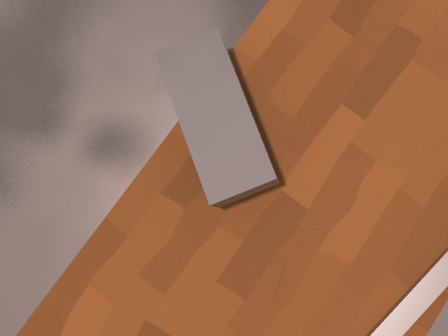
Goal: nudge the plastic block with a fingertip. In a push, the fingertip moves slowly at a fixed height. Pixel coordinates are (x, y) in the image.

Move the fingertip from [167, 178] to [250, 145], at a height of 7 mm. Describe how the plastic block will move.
It slides, and turns counterclockwise by about 50° (seen from above).
